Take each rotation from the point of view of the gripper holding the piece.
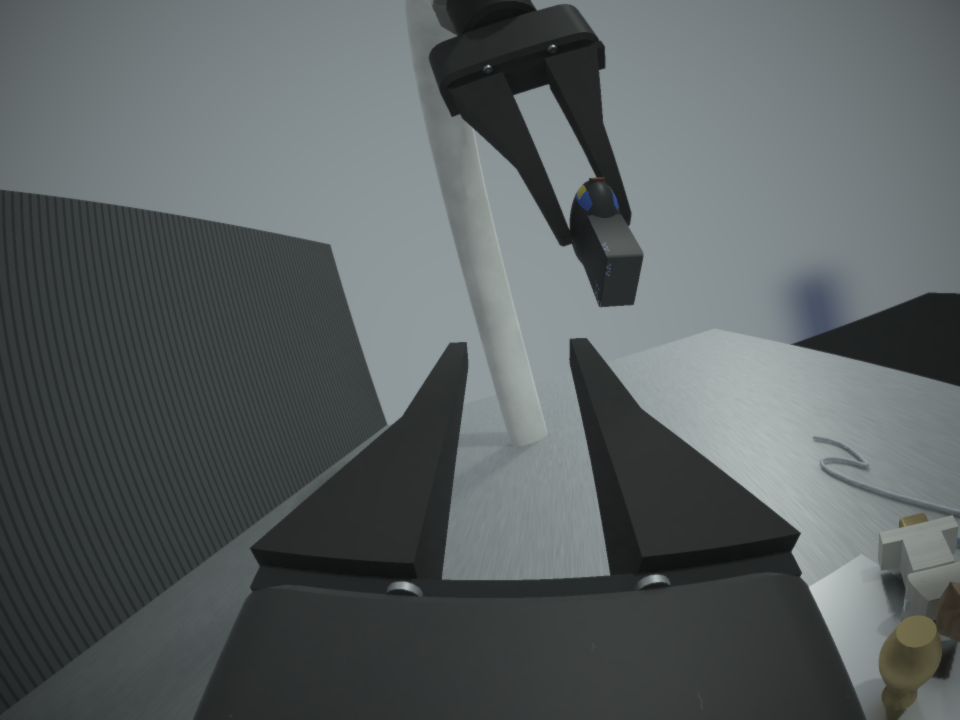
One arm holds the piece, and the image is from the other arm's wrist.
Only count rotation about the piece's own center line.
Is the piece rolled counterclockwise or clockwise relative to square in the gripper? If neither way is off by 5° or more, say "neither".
Counterclockwise

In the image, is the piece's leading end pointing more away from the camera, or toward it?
Toward
